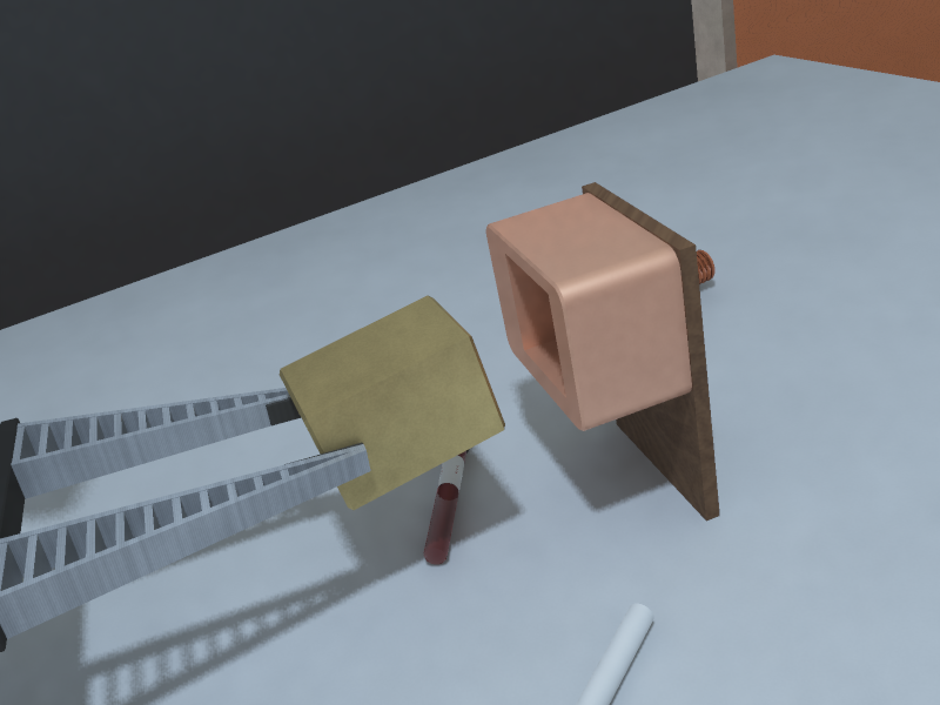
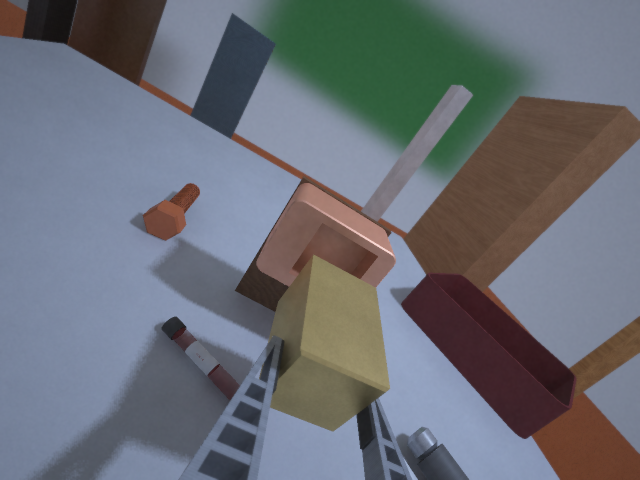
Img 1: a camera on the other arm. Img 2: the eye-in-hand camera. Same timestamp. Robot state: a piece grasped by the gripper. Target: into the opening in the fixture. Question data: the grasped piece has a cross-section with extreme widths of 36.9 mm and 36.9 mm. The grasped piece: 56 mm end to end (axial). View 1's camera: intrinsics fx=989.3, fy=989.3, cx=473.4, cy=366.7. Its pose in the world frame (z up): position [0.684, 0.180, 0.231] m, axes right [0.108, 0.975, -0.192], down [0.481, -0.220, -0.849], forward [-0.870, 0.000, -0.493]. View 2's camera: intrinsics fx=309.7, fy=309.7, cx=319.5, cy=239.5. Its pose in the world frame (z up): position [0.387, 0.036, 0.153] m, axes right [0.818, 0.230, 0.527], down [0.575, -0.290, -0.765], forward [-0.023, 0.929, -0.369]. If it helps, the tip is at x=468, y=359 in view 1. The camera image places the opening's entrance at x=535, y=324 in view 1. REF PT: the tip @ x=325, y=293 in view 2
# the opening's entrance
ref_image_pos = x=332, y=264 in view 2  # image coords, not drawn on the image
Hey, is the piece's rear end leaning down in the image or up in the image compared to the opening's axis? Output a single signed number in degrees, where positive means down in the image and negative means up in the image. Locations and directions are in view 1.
8

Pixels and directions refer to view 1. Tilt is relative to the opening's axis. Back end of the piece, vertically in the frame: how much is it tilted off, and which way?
8°, down

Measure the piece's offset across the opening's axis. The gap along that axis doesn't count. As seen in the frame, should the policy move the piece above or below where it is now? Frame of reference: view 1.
Above

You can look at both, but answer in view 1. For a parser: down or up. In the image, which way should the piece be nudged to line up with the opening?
up

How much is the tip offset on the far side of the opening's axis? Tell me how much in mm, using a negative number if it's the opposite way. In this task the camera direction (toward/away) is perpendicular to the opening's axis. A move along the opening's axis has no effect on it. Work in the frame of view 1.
3.0

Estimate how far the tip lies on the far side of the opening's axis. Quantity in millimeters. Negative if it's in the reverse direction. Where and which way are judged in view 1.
3.0

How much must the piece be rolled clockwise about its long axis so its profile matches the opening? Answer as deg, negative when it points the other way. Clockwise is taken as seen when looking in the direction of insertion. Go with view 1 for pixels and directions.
0
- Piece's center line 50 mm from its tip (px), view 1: x=330, y=430
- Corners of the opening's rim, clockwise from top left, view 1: x=505, y=253, x=548, y=293, x=566, y=398, x=524, y=350
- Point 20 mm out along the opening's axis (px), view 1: x=478, y=343
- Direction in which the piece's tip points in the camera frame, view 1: [0.87, -0.45, 0.18]
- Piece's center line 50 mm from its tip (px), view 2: x=320, y=381
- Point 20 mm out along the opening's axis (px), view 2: x=332, y=282
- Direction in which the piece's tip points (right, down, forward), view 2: [0.06, -0.53, 0.84]
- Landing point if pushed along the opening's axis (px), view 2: x=327, y=270
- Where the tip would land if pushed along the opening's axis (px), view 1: x=536, y=336

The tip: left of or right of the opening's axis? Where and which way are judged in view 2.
Left

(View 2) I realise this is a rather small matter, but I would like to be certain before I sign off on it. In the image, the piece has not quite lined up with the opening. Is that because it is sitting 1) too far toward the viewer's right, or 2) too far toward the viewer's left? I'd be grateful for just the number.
2
